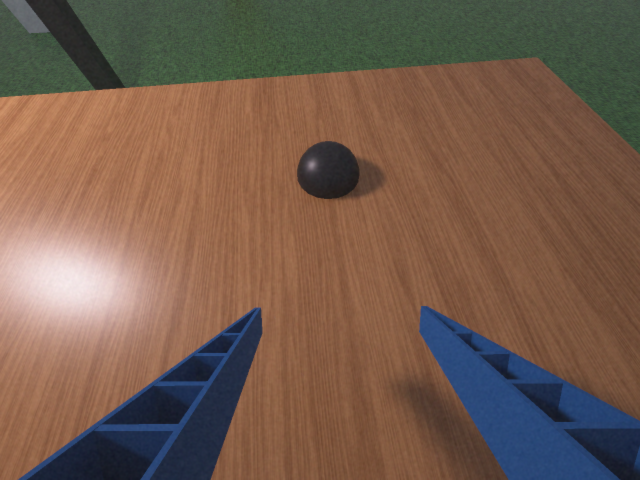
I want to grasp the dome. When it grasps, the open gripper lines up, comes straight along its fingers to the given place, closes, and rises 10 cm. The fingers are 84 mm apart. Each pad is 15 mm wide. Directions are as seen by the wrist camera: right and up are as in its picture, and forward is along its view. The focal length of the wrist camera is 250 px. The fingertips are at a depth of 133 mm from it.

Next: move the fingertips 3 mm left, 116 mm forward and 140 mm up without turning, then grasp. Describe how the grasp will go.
It slips out of the fingers as they lift.

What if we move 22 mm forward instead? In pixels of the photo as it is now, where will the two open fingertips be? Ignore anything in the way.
[270, 308] and [405, 307]

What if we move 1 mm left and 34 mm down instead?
[259, 384] and [417, 383]

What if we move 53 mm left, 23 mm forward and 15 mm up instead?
[186, 284] and [320, 283]

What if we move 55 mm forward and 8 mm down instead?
[278, 307] and [390, 307]
